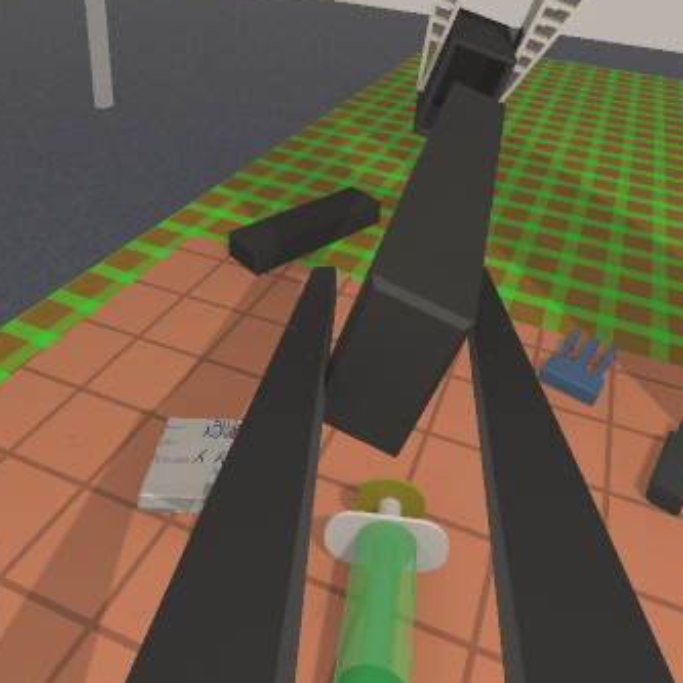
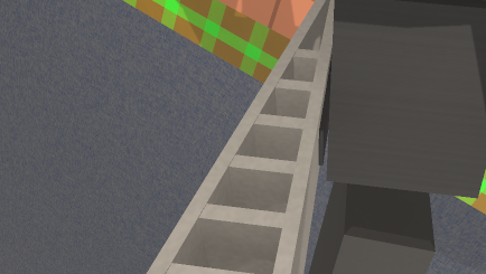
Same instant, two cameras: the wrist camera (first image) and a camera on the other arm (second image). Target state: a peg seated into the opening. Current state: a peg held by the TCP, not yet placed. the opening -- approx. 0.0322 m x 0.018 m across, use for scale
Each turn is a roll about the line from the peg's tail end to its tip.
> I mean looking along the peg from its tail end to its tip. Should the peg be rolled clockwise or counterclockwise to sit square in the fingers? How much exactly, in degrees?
counterclockwise, 23°
